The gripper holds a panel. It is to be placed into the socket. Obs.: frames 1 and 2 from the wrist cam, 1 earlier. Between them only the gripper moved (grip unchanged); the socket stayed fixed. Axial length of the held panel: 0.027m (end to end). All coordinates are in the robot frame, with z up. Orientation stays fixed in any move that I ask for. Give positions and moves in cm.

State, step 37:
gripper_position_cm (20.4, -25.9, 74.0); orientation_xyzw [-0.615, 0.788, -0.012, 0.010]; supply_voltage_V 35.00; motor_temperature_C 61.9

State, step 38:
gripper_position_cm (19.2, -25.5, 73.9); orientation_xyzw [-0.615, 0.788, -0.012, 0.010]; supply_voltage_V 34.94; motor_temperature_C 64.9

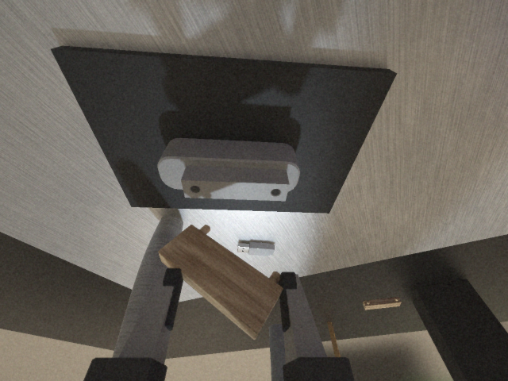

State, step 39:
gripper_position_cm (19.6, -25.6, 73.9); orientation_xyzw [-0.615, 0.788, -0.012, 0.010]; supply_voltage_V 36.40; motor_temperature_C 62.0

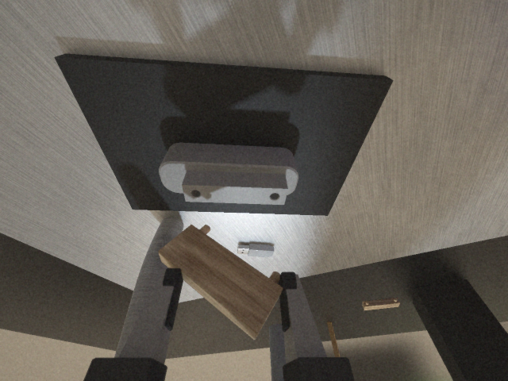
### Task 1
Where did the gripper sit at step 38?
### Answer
(19.2, -25.5, 73.9)
